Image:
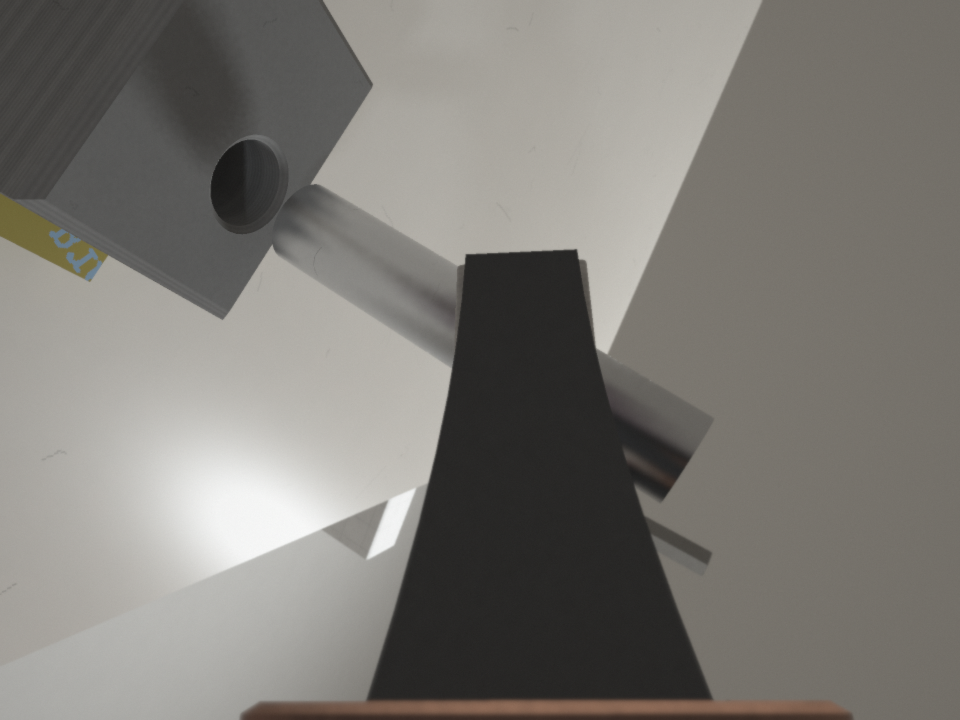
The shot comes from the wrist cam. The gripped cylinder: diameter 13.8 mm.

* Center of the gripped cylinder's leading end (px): (303,222)
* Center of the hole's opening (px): (251,185)
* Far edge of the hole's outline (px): (279,199)
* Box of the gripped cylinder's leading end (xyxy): [271, 184, 332, 259]
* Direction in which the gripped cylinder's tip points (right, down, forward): [-0.81, -0.51, 0.29]
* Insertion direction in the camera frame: [-0.83, -0.42, 0.37]
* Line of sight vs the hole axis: 46.1 degrees
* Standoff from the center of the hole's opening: 9.1 mm
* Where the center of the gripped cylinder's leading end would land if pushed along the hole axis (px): (264,204)
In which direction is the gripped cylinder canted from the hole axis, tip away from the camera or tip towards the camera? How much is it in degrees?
Towards, 4.1 degrees
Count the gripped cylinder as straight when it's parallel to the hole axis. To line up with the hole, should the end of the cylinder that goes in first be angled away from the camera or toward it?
away
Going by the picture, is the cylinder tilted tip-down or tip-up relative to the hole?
tip-up
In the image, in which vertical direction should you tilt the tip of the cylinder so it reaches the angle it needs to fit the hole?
Down
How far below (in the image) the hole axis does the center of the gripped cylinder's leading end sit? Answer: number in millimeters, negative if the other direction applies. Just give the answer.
+2.0
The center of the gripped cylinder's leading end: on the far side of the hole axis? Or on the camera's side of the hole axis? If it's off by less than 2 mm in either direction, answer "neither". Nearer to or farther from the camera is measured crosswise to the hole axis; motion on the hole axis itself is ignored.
Far side
